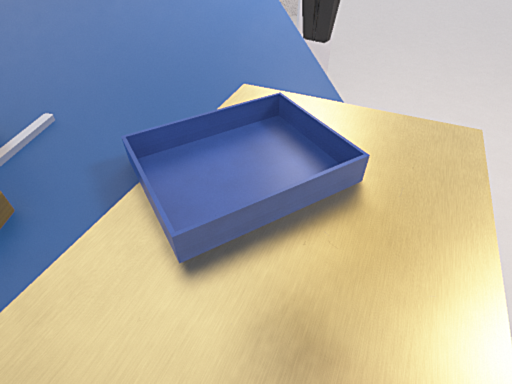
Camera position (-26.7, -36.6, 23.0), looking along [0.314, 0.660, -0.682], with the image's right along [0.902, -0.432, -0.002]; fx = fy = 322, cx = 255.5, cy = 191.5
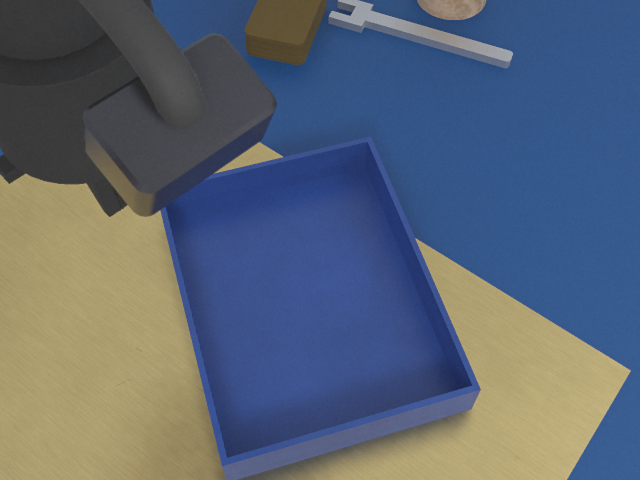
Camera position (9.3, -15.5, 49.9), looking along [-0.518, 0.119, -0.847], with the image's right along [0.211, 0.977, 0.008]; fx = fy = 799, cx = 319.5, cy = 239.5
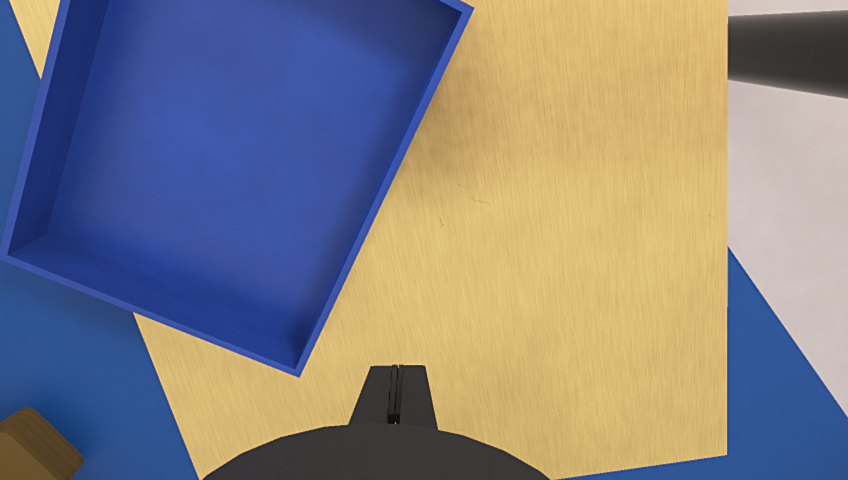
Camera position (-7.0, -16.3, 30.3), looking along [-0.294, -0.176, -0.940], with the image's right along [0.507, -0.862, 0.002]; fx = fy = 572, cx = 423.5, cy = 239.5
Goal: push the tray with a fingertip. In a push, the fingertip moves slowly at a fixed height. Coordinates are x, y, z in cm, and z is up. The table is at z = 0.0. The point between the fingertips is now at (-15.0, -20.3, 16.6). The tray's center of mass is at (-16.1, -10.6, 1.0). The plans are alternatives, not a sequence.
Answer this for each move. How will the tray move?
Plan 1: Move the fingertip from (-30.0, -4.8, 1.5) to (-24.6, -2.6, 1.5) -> It slides, and turns clockwise by about 10° (seen from above).
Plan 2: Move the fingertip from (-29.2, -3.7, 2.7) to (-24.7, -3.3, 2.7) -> It slides, and turns clockwise by about 5° (seen from above).
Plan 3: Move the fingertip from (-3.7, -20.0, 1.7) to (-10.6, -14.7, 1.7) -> It slides, and turns counterclockwise by about 15° (seen from above).
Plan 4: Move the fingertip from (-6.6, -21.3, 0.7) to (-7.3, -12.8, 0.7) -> It slides, and turns counterclockwise by about 20° (seen from above).
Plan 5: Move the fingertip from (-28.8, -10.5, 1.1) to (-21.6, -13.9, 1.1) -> It slides, and turns counterclockwise by about 15° (seen from above).
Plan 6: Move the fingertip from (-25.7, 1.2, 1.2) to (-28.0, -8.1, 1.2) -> It slides, and turns counterclockwise by about 20° (seen from above).
